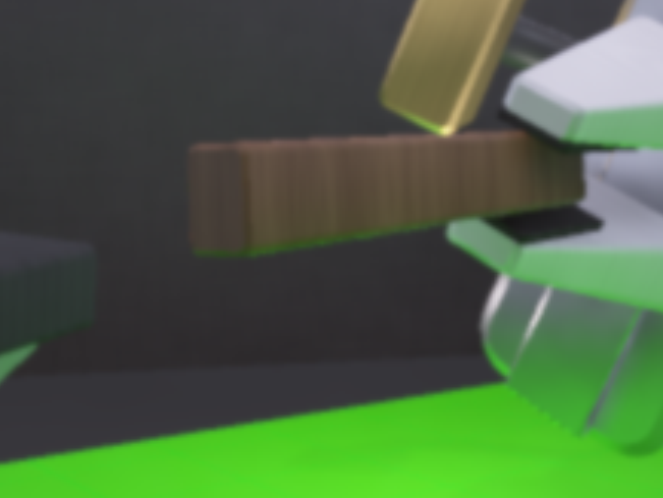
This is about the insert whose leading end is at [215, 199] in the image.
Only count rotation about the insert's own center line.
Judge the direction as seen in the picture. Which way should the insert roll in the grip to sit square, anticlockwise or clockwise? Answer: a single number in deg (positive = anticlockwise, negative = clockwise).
-29
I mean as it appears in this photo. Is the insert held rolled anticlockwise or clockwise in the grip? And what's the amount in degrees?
29° anticlockwise
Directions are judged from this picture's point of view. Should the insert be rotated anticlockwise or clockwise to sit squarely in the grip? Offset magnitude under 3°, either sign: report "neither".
Clockwise
